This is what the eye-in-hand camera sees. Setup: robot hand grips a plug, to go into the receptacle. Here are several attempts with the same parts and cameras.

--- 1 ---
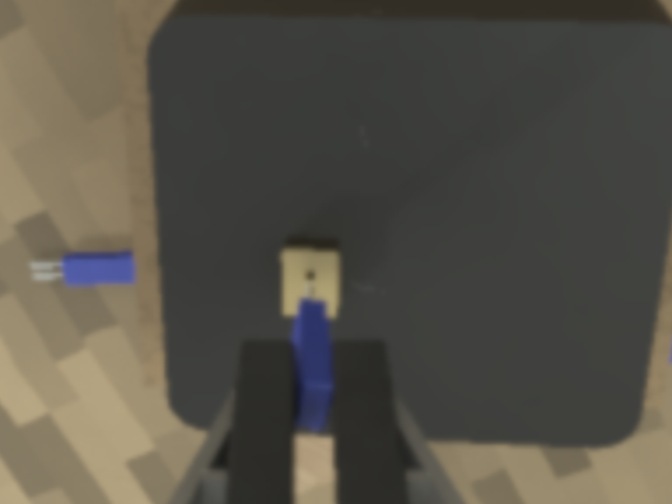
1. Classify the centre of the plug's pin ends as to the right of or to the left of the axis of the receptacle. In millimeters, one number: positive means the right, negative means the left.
-0.1
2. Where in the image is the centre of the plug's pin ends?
[307, 292]
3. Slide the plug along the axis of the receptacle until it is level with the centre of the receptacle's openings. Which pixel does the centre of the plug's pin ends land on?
[309, 284]
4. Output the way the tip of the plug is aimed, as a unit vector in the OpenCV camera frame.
[-0.01, -0.48, 0.88]

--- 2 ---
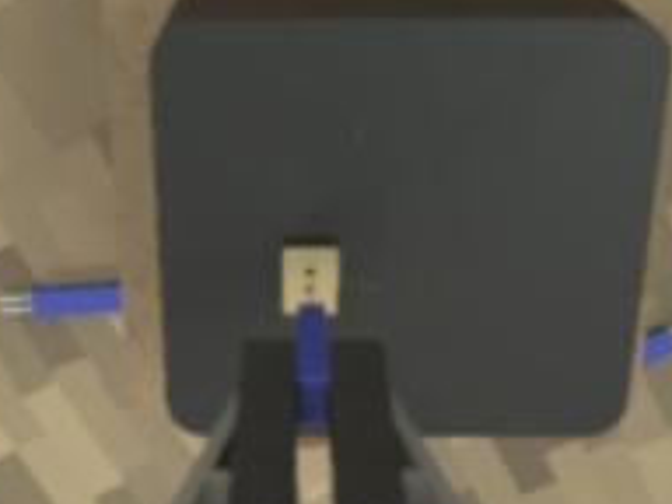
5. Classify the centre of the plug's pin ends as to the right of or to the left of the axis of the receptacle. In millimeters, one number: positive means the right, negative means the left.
0.0
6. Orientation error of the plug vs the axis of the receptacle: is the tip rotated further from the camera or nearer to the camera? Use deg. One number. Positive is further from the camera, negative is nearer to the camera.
0
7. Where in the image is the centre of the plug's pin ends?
[310, 300]
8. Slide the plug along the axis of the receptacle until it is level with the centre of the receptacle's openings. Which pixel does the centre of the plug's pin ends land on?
[310, 281]
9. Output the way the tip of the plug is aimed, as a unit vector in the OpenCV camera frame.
[0.01, -0.42, 0.91]

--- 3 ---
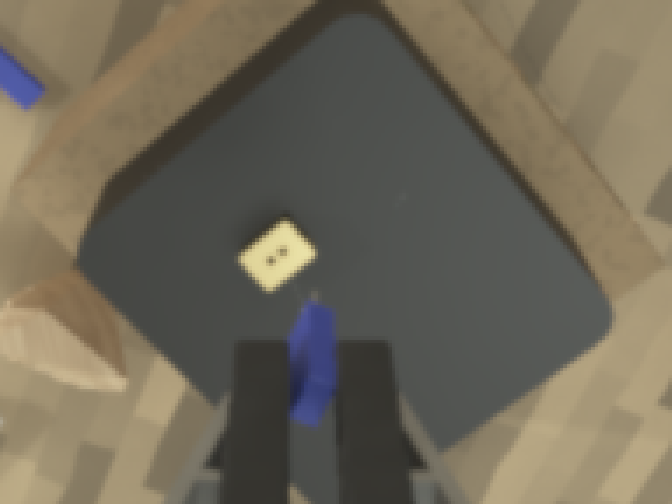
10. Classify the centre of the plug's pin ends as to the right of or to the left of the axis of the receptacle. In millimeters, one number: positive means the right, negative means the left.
+4.9
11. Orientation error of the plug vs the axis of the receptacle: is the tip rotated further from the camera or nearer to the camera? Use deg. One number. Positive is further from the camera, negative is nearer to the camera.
0
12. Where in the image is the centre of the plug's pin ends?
[310, 300]
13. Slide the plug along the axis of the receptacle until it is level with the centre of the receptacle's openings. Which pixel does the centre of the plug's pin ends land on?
[308, 225]
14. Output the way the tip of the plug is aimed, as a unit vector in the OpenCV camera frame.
[0.01, -0.42, 0.91]

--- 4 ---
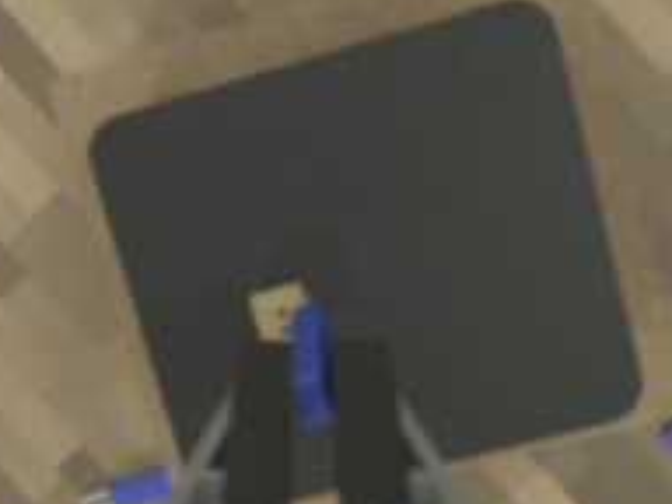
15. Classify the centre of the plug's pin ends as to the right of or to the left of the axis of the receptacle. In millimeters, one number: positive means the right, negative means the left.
+4.6
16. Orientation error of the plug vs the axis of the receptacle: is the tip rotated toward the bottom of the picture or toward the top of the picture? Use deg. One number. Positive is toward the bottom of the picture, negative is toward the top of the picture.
-15
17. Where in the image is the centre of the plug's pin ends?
[310, 300]
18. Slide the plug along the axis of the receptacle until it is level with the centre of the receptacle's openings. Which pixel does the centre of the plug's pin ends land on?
[315, 288]
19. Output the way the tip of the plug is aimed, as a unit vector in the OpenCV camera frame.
[0.01, -0.42, 0.91]

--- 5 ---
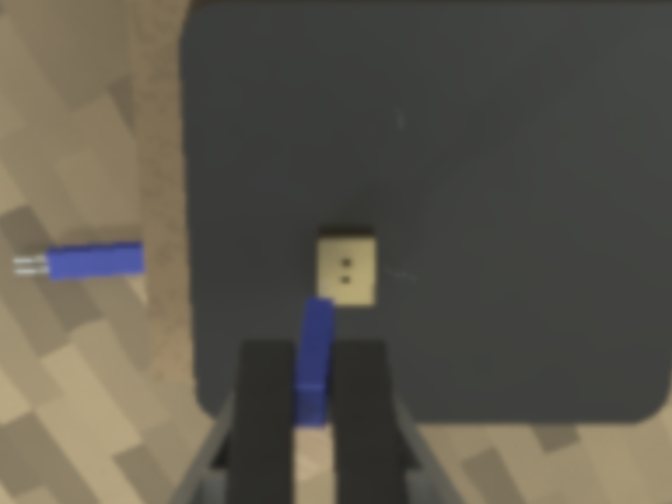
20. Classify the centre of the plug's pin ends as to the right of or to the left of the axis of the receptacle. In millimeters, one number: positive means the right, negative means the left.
-3.1
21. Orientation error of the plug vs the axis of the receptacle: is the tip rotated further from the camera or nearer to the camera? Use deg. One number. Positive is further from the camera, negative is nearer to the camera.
0
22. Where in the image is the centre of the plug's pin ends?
[324, 290]
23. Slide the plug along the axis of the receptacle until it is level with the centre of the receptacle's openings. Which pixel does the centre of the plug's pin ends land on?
[324, 285]
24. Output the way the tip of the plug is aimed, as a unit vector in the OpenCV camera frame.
[0.09, -0.50, 0.86]

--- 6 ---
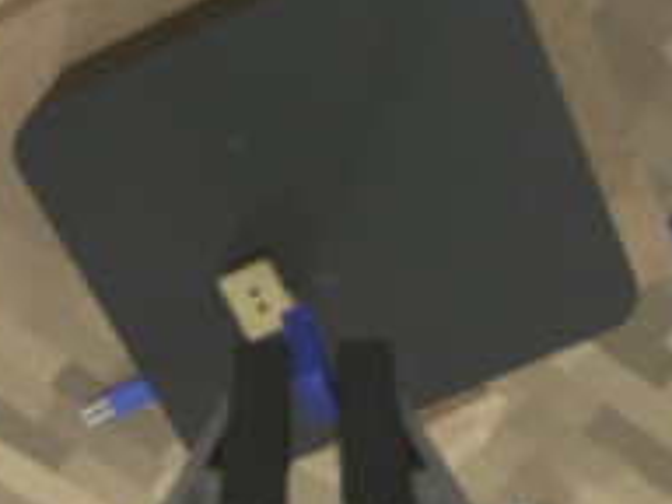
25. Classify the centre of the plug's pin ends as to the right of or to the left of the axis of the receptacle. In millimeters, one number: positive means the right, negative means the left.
+5.0
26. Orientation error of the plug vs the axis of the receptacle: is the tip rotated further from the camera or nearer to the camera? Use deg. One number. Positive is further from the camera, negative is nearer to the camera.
+2
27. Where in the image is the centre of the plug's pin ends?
[294, 305]
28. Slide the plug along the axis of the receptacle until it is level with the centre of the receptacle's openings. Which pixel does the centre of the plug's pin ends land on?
[294, 298]
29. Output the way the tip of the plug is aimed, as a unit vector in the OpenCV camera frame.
[-0.09, -0.39, 0.92]

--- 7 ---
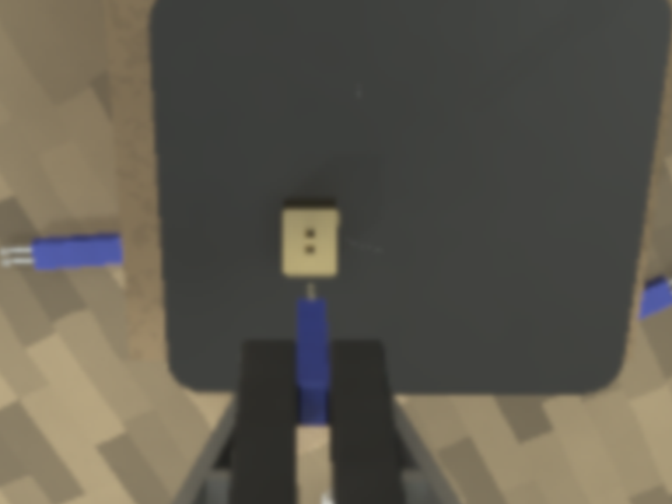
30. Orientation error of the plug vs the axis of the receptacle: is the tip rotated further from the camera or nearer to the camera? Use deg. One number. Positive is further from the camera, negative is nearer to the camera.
0
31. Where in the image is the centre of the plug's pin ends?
[310, 293]
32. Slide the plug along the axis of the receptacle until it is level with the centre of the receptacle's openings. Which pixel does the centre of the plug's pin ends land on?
[310, 261]
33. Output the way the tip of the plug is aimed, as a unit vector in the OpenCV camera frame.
[0.01, -0.47, 0.88]

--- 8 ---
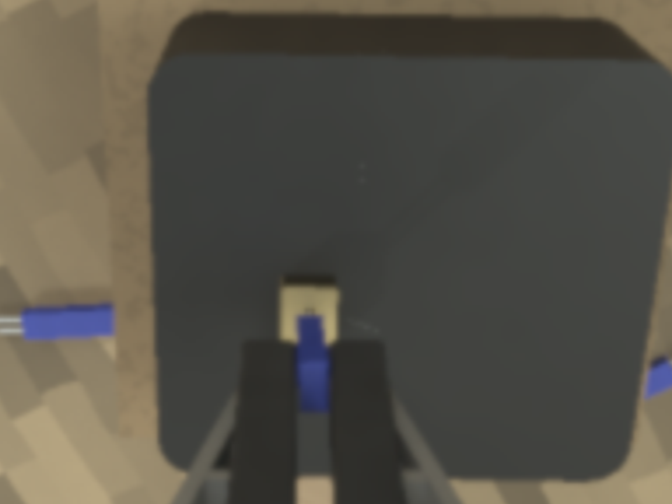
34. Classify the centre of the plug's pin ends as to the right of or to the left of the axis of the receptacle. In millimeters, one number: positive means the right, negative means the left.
0.0
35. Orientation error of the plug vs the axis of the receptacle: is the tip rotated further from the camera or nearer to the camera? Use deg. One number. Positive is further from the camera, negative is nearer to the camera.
+9
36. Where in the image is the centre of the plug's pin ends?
[309, 321]
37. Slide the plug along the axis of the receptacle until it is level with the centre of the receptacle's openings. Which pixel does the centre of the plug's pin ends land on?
[308, 320]
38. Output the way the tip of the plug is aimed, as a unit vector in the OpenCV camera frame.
[0.00, -0.27, 0.96]
